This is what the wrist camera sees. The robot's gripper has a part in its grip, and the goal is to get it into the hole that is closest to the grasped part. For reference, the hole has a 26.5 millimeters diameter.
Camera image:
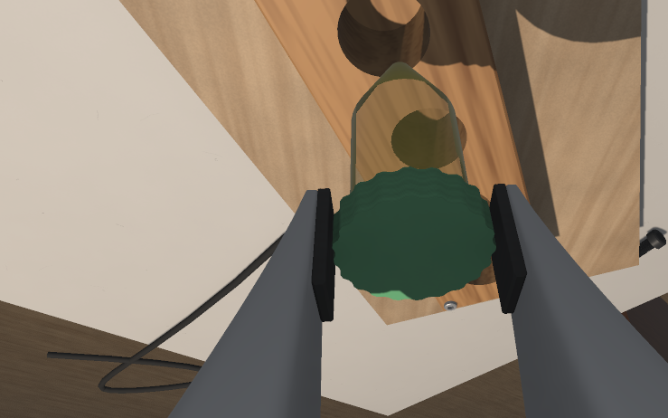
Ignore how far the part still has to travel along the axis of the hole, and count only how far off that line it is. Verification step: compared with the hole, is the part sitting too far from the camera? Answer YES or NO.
YES

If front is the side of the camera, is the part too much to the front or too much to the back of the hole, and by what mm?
Too much to the back, 1 mm.

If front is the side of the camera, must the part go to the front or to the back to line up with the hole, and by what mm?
To the front, 1 mm.

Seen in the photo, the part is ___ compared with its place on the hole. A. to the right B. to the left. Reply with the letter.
A

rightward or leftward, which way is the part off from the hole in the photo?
rightward
